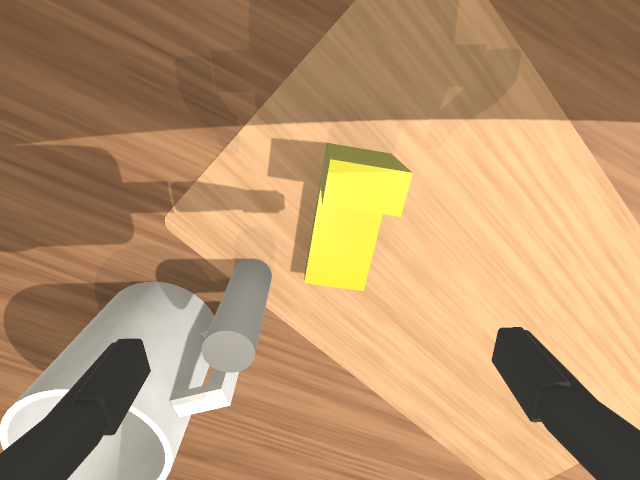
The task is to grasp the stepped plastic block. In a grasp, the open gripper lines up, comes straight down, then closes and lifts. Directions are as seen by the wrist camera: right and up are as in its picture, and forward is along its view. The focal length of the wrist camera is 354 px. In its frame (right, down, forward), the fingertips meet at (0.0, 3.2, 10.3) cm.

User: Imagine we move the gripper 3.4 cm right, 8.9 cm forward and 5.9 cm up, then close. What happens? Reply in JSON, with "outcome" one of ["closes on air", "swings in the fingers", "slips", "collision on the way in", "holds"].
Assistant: {"outcome": "holds"}

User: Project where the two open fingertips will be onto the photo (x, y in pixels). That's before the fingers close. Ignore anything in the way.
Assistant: (290, 192) and (476, 187)
